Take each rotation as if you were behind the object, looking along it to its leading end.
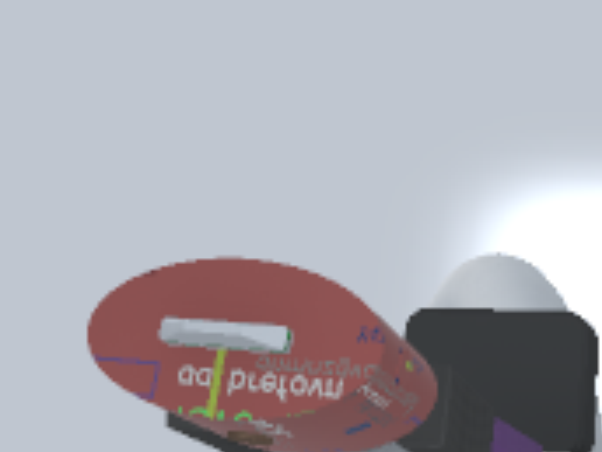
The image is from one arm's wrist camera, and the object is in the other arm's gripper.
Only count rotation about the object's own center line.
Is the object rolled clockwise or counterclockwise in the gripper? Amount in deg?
Counterclockwise, 2°
